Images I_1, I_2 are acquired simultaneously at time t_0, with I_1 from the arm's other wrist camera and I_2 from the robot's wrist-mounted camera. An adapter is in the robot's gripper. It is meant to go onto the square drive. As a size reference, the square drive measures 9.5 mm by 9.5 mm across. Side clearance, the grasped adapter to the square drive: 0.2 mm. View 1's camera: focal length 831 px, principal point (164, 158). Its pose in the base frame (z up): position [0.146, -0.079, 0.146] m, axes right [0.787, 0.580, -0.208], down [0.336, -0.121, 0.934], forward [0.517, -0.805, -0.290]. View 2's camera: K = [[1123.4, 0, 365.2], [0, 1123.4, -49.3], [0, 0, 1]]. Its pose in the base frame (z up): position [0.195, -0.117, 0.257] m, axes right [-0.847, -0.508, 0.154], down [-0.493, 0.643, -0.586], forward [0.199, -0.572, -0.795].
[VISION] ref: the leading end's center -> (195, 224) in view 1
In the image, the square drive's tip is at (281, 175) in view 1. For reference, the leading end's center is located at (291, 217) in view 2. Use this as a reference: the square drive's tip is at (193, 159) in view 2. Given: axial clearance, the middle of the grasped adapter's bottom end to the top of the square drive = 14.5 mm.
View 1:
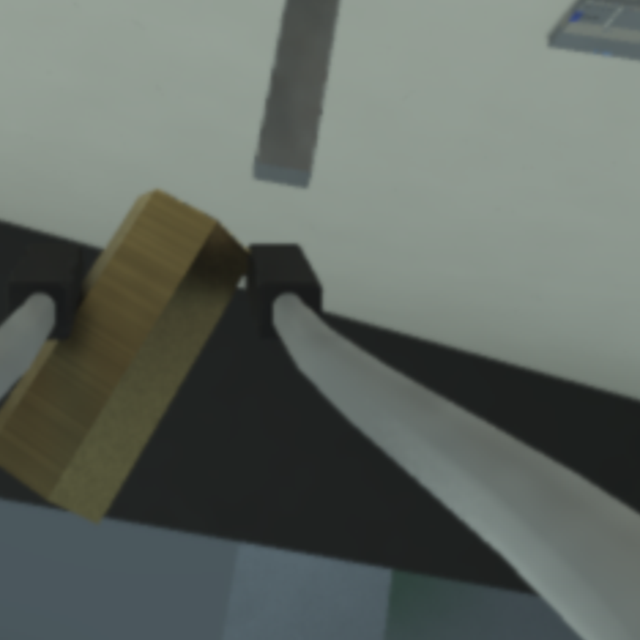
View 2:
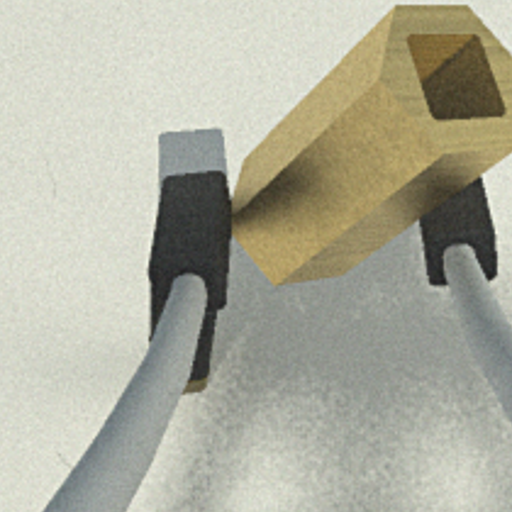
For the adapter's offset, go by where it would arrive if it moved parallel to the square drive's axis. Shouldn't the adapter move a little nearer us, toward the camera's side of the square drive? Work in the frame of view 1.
No

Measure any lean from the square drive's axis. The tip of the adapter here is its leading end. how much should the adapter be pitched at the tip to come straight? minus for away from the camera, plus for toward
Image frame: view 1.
+2°

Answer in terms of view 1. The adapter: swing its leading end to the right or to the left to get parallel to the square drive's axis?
Left

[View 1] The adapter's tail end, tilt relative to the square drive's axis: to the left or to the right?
Left

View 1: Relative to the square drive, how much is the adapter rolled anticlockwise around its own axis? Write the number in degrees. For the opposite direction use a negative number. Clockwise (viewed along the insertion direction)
8
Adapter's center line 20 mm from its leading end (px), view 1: (121, 345)
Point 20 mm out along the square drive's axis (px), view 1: (260, 294)
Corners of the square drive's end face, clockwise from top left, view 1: (253, 162), (312, 172), (307, 188), (252, 179)
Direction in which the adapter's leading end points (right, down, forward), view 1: [0.52, -0.81, 0.27]
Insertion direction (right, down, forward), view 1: [0.21, -0.93, 0.29]
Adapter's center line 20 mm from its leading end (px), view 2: (364, 154)
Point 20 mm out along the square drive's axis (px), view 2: (198, 92)
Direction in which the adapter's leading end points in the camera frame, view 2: [-0.47, 0.53, 0.70]
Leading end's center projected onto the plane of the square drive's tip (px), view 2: (280, 258)
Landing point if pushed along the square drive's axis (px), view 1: (215, 130)
